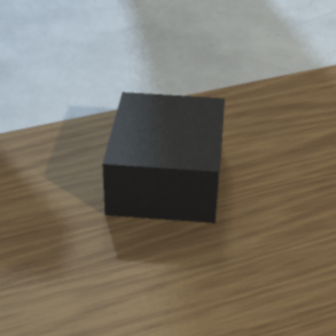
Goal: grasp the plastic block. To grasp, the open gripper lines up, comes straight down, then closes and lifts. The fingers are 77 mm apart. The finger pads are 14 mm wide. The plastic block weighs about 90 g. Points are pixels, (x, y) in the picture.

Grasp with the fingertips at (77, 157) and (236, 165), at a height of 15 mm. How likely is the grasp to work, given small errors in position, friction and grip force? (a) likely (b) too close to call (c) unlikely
a
